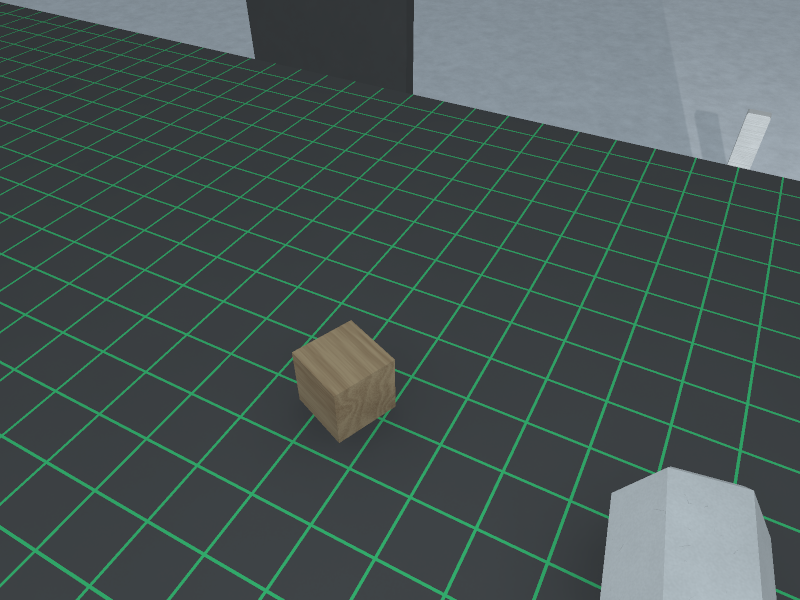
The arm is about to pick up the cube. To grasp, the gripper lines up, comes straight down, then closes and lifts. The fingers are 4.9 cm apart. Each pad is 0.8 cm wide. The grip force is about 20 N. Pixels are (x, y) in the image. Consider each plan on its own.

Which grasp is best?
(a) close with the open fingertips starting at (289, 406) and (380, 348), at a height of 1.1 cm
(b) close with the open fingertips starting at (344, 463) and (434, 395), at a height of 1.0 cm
(a)
